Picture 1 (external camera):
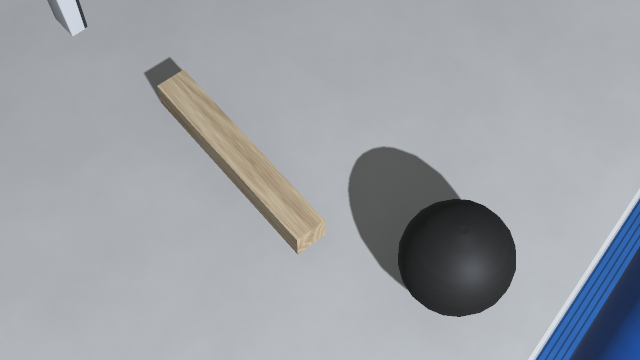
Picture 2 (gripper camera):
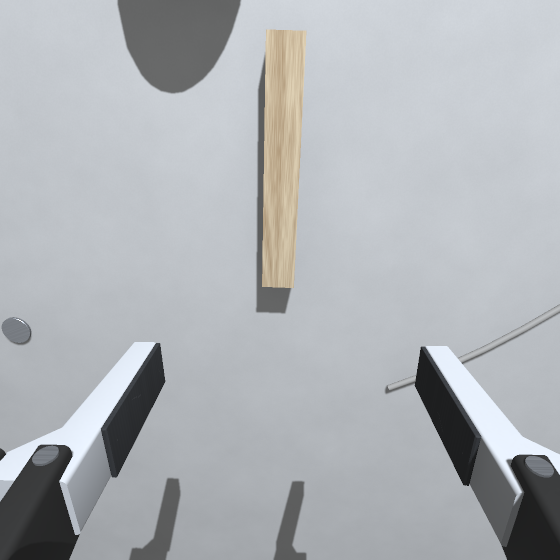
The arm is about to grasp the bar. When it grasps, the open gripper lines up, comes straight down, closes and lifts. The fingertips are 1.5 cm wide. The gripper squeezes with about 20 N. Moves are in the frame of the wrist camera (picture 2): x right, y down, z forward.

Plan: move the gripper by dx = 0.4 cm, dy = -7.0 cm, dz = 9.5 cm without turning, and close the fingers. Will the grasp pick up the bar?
Yes.
